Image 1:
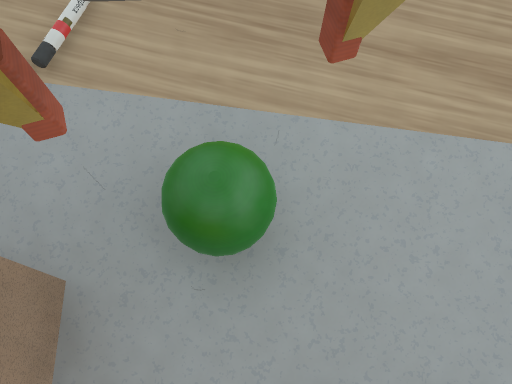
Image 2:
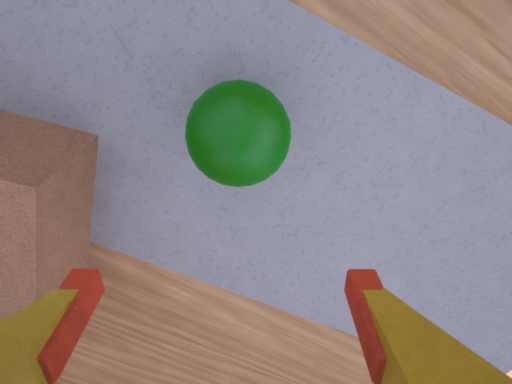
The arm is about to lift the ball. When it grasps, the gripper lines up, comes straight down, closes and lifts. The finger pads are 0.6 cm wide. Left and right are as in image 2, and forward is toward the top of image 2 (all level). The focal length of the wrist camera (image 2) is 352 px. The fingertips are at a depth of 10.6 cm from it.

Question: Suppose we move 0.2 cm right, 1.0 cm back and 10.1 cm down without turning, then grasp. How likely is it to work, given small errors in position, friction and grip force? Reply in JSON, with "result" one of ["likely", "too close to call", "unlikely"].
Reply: {"result": "too close to call"}
